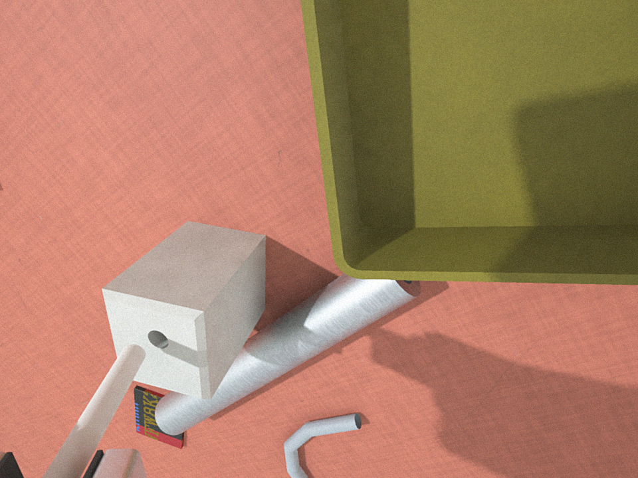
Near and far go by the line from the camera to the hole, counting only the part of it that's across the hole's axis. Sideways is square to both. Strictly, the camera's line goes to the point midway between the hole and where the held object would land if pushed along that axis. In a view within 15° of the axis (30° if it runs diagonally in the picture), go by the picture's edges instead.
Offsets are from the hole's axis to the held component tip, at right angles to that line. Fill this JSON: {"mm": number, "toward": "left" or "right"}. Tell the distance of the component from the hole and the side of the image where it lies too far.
{"mm": 2, "toward": "left"}
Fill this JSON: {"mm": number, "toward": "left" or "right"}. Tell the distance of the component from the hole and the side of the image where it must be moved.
{"mm": 2, "toward": "right"}
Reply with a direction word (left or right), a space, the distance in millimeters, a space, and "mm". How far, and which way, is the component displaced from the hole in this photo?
left 2 mm
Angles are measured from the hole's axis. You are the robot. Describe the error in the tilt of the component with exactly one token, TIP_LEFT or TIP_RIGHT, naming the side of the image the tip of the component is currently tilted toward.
TIP_LEFT
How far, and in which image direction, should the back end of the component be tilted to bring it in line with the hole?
10° to the left
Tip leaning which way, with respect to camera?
Away from the camera.
